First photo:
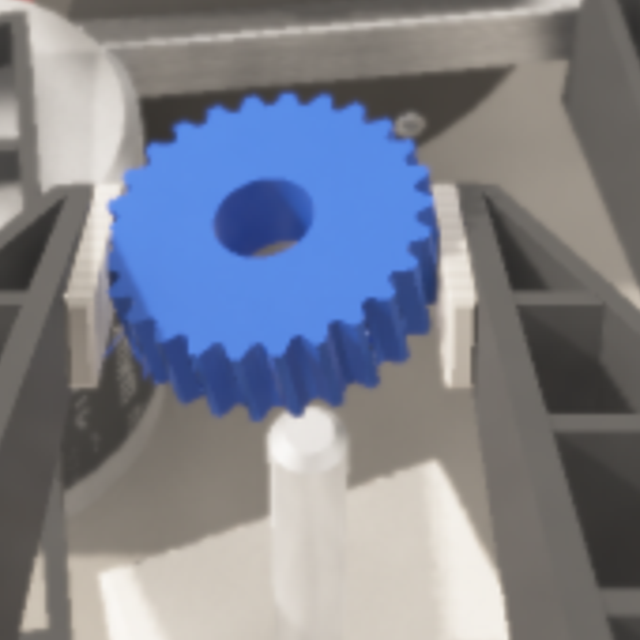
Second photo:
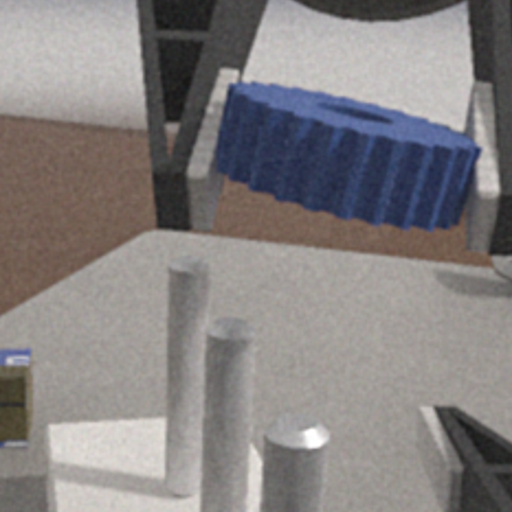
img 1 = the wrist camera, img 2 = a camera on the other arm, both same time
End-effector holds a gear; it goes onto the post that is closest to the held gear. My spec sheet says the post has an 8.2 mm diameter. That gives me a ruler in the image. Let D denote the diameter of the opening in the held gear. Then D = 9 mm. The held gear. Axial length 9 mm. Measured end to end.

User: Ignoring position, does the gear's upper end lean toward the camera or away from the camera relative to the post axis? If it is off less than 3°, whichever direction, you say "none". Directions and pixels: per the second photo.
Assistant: none
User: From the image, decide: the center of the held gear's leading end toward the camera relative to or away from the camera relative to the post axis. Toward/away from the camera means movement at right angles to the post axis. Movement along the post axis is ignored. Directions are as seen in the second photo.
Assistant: Away
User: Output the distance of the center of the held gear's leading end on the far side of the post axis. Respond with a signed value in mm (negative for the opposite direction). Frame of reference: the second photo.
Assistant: 3
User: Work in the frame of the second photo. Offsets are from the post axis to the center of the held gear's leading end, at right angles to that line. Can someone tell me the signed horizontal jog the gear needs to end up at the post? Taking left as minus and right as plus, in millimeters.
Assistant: -2 mm
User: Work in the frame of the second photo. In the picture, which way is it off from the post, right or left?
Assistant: right
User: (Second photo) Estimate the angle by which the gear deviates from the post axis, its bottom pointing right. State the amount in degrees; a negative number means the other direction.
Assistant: -10.1
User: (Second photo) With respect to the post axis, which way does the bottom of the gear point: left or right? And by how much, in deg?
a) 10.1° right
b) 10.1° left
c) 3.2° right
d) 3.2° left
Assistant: b
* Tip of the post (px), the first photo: (308, 431)
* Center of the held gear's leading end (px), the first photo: (283, 281)
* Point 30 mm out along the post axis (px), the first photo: (308, 244)
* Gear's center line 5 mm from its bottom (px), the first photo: (272, 246)
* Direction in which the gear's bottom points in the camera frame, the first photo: [0.18, 0.71, 0.68]
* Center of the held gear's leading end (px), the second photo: (335, 188)
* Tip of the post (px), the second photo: (297, 422)
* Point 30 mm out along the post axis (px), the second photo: (314, 184)
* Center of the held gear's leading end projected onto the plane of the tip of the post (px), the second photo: (317, 413)
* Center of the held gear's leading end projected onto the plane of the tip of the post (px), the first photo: (286, 459)
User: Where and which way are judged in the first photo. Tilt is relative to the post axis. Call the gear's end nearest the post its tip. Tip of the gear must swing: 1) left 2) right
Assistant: 1
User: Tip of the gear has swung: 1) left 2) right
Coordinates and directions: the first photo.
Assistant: 2
